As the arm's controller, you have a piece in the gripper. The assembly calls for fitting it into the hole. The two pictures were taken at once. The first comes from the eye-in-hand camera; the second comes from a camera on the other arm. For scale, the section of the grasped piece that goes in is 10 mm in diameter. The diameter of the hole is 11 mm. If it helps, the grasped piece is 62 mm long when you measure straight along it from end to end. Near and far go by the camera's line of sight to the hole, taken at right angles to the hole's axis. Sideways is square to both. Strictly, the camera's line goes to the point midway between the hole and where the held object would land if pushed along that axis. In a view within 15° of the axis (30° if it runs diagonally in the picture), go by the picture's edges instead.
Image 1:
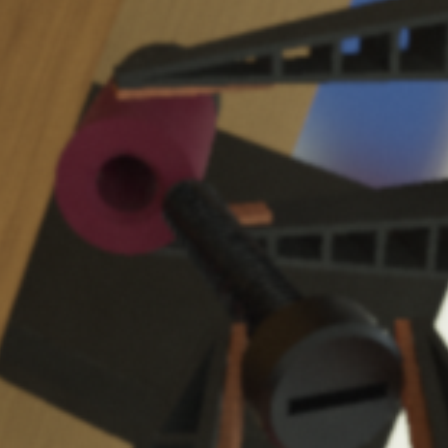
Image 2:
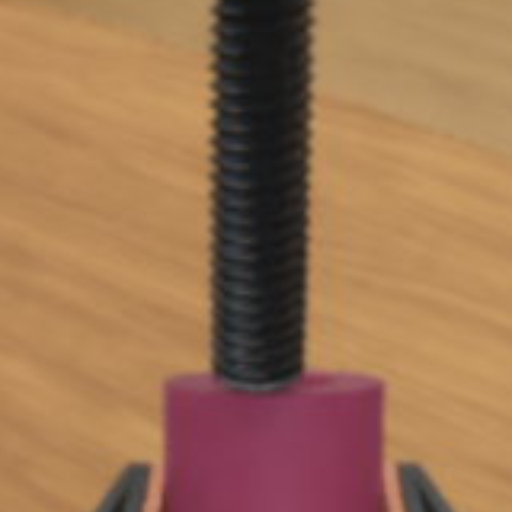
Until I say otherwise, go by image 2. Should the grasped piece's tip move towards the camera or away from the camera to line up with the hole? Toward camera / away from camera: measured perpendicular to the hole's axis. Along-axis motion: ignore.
away
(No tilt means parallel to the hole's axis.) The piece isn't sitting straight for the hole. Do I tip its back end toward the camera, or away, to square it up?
Away
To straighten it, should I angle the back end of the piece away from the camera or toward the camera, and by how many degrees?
Away from the camera, 23 degrees
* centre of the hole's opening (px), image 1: (124, 187)
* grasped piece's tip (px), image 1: (187, 204)
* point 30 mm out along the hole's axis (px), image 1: (90, 266)
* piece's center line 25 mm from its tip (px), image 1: (235, 266)
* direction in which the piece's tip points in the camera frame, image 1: [-0.41, -0.34, 0.85]
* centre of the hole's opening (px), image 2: (273, 380)
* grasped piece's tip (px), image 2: (258, 371)
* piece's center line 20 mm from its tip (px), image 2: (260, 187)
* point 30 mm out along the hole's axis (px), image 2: (273, 116)
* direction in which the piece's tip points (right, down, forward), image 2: [-0.02, 0.90, 0.43]
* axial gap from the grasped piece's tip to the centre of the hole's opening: 2.3 mm
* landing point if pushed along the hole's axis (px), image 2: (258, 392)
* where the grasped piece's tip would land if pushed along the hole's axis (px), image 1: (189, 199)
